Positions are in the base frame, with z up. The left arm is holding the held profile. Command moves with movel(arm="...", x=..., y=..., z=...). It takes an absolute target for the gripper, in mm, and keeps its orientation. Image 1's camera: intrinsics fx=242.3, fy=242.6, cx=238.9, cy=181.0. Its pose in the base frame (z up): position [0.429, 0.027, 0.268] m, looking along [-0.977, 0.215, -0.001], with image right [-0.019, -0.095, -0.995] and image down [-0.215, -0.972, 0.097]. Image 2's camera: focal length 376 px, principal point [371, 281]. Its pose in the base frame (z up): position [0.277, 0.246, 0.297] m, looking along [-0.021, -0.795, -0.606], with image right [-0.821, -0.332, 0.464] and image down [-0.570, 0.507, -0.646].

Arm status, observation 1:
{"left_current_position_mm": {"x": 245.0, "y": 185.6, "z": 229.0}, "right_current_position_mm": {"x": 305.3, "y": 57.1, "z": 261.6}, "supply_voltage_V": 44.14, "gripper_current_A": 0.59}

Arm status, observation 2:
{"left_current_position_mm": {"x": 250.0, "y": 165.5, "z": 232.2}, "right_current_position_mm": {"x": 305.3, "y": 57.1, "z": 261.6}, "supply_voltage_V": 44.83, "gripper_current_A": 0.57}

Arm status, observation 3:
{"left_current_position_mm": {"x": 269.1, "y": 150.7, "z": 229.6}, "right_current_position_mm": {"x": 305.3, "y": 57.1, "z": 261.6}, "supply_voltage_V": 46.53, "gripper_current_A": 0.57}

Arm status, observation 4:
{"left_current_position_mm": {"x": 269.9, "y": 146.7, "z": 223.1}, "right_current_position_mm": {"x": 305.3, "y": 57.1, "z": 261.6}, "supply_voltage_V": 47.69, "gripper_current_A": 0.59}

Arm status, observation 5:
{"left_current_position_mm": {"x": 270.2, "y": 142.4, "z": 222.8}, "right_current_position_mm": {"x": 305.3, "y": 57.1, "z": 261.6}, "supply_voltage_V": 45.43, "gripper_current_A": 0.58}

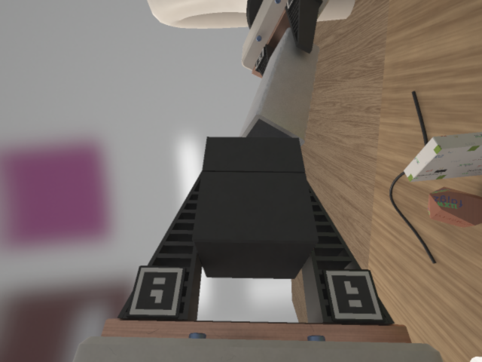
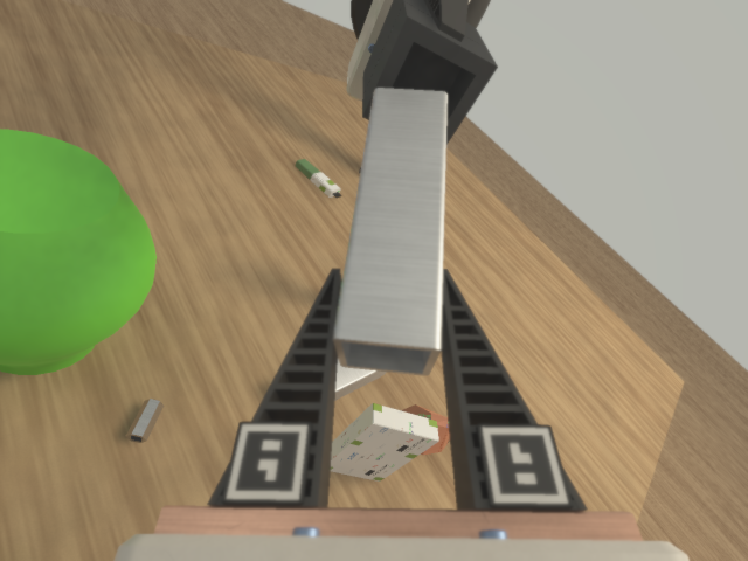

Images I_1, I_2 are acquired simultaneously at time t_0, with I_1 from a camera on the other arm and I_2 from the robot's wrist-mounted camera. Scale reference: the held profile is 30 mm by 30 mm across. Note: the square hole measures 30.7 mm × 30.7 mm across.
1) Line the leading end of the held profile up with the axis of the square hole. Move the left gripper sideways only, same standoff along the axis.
movel(arm="left", x=265.5, y=141.2, z=232.4)
